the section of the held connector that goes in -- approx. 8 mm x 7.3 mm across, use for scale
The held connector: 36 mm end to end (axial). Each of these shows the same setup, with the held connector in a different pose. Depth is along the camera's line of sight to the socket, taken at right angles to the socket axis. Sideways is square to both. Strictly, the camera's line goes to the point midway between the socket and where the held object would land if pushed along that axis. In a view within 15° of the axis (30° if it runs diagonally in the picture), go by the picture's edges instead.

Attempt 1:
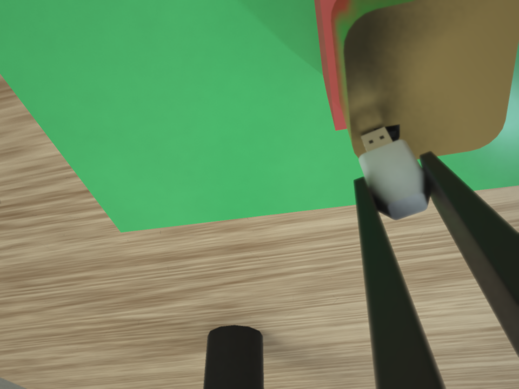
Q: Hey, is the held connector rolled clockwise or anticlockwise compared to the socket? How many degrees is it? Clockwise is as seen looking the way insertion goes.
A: 13.7° anticlockwise
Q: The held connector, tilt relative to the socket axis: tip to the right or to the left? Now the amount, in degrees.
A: 2.1° left
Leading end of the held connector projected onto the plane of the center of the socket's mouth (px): (374, 138)

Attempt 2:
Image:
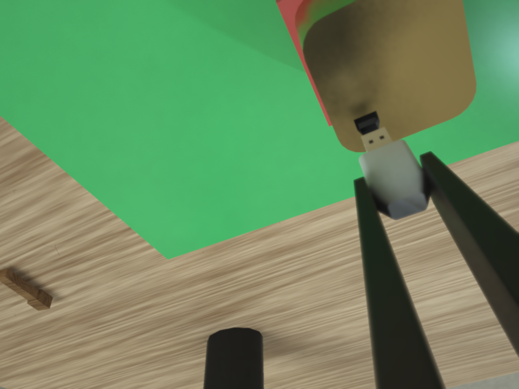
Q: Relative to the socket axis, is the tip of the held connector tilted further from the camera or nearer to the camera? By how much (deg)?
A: 0.0°
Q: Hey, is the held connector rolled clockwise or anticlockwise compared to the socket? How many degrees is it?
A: 0.0°
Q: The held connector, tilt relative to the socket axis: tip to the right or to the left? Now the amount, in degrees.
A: 0.0°
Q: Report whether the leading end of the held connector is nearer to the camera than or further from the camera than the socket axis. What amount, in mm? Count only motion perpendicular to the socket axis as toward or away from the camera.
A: 0 mm
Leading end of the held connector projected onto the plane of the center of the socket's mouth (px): (367, 124)

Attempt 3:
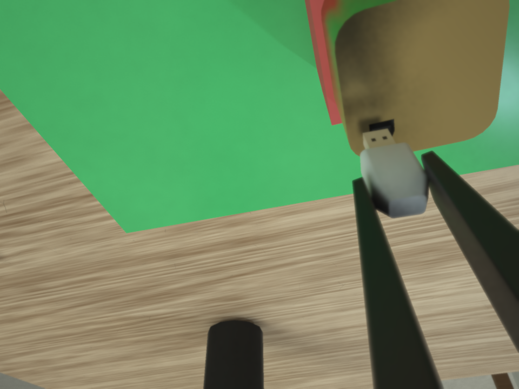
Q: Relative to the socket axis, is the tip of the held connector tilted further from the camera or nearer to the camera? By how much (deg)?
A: 1.7° further
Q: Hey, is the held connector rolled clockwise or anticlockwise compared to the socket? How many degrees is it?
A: 3.5° clockwise
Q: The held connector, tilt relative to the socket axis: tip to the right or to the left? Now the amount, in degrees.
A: 1.4° left
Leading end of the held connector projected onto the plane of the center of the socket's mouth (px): (372, 133)

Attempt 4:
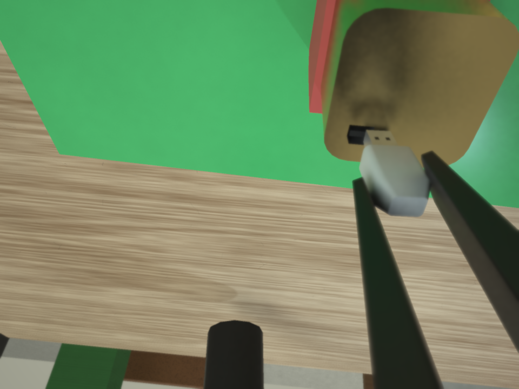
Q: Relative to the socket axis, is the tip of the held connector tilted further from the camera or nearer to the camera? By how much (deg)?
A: 4.3° further
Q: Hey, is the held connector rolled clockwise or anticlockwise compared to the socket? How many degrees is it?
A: 0.2° anticlockwise
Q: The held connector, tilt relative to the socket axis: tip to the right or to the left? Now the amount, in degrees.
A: 6.4° left
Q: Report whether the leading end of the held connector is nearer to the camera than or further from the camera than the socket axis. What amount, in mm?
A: 2 mm further
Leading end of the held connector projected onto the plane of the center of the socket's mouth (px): (374, 137)

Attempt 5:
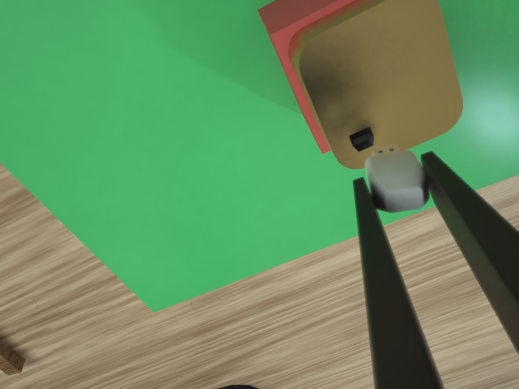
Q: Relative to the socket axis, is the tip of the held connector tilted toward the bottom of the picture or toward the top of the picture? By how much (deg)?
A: 2.2° down
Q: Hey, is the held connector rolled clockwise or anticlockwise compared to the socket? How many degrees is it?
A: 12.0° clockwise
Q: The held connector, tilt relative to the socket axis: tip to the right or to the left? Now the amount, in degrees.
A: 10.7° right
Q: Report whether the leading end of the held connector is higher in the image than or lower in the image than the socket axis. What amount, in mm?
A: 1 mm lower
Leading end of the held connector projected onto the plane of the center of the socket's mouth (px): (373, 143)

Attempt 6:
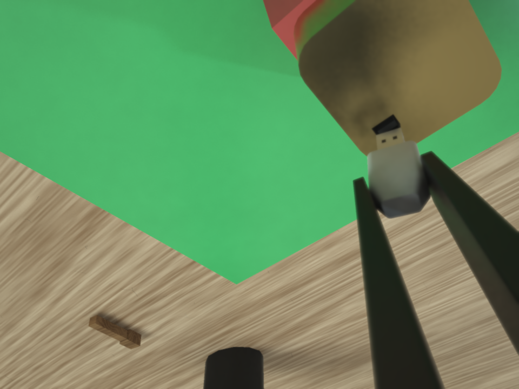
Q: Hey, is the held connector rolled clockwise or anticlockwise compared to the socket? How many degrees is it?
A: 14.8° clockwise
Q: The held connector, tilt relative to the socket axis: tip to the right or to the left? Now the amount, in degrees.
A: 8.0° right
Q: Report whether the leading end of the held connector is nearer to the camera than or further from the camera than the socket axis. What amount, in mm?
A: 2 mm further
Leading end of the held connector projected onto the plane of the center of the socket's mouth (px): (388, 135)

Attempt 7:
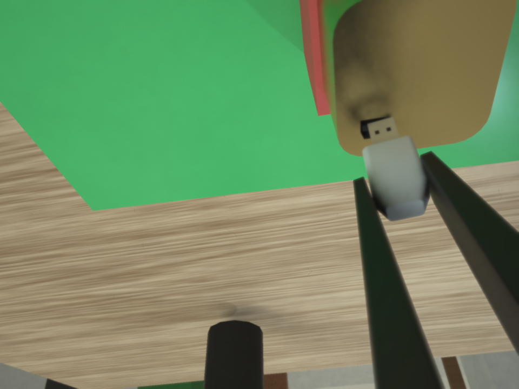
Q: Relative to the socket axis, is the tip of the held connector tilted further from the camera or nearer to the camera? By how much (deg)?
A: 2.0° nearer
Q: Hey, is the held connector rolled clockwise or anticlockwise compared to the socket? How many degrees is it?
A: 11.5° anticlockwise
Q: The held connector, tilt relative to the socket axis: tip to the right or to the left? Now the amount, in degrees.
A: 4.7° right
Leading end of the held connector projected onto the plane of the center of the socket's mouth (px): (381, 127)

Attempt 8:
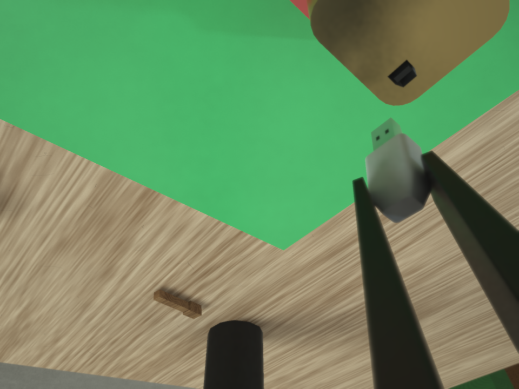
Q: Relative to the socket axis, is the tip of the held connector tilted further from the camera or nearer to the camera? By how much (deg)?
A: 1.6° nearer
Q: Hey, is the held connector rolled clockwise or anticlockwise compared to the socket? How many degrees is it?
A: 1.3° anticlockwise
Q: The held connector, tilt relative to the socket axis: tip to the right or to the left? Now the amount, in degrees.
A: 6.2° right
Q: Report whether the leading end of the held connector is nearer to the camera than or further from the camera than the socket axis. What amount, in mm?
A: 4 mm further
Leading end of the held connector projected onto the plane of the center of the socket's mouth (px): (375, 99)
